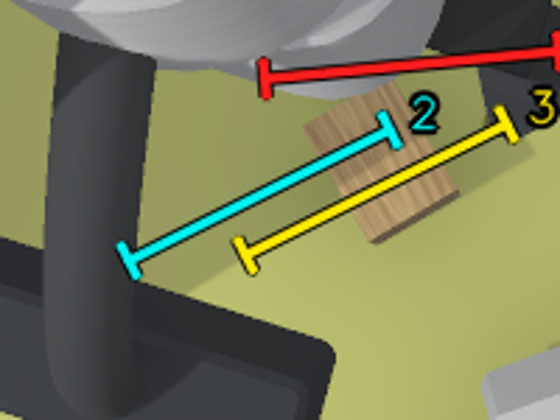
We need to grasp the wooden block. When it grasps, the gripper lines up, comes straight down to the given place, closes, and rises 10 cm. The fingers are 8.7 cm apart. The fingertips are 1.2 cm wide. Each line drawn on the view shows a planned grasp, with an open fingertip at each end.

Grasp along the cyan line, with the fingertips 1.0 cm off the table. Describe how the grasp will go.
A finger hits the wooden block on the way in.
